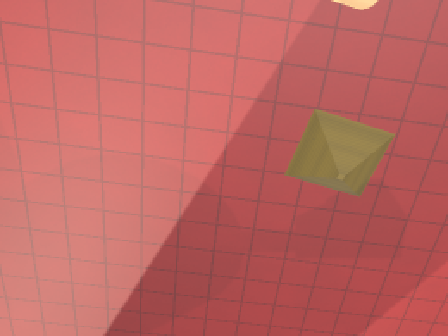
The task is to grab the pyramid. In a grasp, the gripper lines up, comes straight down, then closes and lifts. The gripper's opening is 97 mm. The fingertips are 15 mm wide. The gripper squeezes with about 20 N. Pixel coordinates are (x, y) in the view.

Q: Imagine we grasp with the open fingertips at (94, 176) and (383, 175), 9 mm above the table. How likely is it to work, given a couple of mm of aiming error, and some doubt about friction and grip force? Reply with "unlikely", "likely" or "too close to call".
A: unlikely
